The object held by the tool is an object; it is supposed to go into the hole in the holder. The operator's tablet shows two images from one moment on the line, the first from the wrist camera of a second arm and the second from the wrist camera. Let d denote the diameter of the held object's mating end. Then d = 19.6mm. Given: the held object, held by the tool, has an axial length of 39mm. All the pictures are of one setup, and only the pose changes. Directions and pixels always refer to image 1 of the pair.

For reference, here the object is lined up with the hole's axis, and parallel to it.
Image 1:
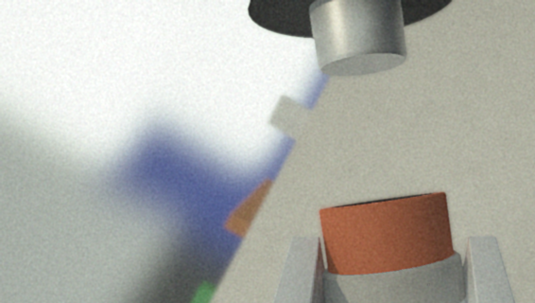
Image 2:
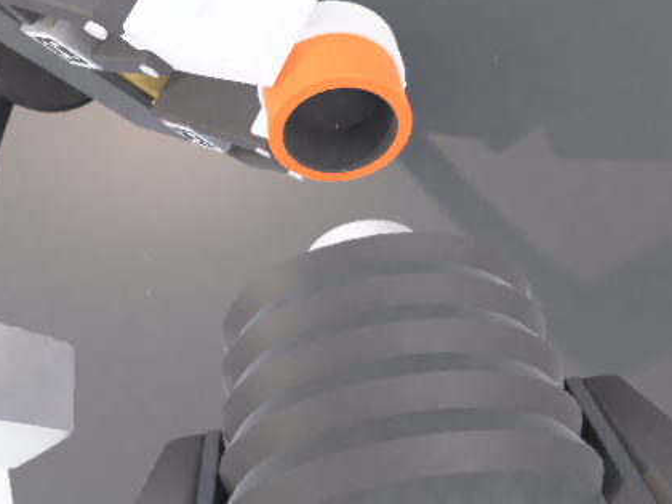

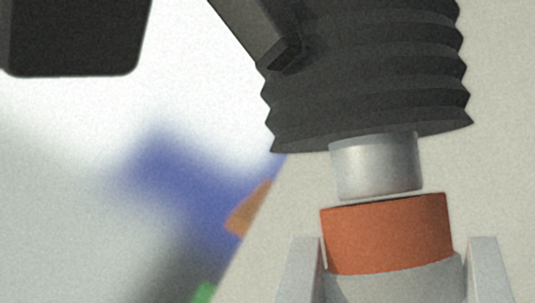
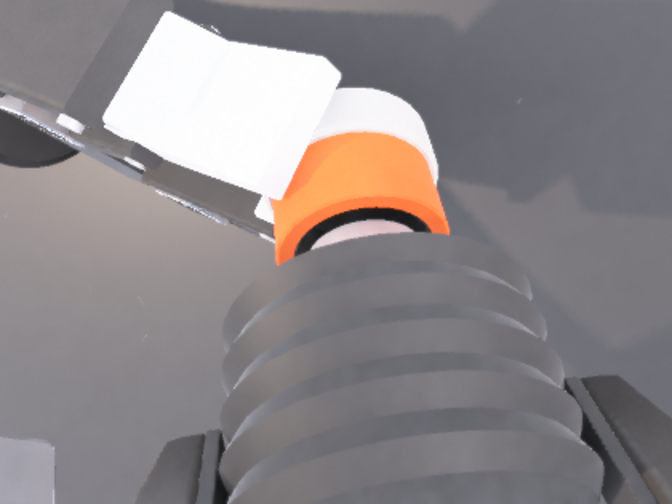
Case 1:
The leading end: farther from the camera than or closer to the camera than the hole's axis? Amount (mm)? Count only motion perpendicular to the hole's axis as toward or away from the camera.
0 mm

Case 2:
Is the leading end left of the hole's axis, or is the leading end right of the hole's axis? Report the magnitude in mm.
0 mm

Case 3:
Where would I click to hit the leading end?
[380, 195]
